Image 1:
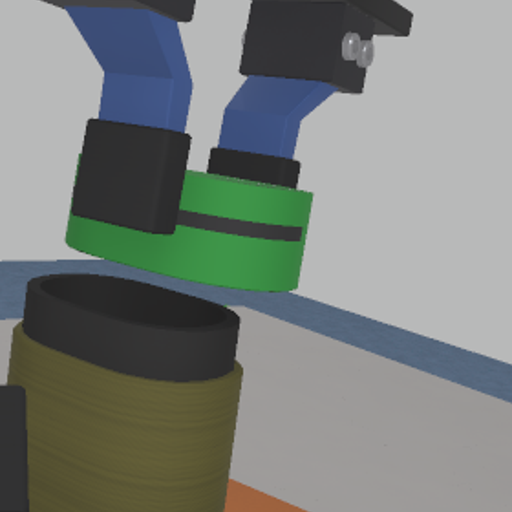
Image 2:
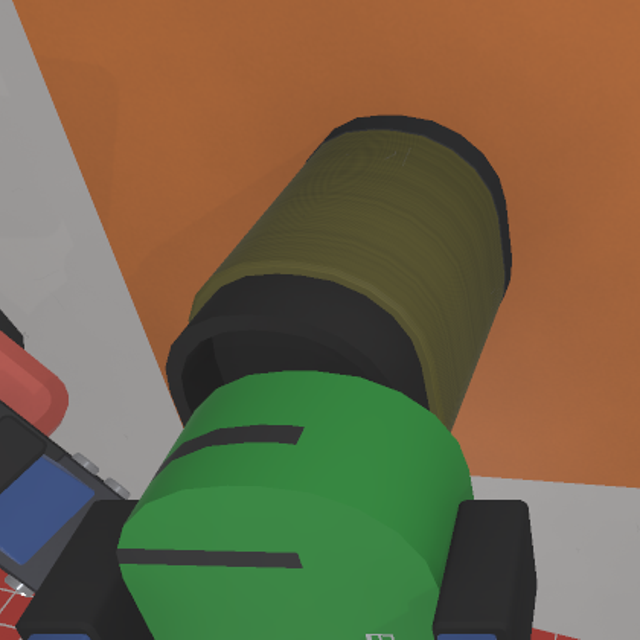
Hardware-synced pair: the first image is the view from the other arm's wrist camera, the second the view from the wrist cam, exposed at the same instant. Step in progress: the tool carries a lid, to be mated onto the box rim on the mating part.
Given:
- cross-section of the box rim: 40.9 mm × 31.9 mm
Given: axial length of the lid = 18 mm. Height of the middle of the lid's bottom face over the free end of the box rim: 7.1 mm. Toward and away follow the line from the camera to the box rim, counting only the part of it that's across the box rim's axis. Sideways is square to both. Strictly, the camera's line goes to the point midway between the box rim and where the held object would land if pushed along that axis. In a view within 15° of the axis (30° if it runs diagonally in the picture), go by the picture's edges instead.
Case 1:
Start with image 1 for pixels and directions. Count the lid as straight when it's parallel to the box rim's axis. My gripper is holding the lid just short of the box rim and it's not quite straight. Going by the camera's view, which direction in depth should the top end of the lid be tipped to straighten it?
Toward the camera
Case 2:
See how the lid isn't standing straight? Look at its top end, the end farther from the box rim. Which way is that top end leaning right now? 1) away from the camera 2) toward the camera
1
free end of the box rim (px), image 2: (294,433)
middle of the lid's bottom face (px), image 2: (340,497)
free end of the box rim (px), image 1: (131,299)
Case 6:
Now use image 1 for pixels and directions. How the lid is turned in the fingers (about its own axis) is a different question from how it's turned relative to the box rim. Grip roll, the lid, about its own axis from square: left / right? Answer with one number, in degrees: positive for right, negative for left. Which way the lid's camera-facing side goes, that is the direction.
0
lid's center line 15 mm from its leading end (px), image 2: (301,595)
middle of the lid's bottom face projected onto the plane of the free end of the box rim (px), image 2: (359,457)
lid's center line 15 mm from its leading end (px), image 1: (189,187)
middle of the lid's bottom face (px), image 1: (177,264)
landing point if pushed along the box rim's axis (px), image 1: (172,299)
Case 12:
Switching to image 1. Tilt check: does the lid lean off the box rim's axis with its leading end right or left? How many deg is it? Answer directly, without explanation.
left, 2°
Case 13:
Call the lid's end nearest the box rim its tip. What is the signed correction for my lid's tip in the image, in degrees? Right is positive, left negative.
2°
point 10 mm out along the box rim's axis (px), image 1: (137,247)
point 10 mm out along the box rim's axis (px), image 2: (261,489)
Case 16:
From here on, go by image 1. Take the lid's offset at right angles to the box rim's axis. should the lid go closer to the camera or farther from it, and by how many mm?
closer to the camera, 5 mm
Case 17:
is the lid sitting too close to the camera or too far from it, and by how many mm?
too far from the camera, 5 mm
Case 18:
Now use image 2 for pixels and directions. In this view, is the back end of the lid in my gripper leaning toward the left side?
No
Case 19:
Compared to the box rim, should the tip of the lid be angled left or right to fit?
Right.
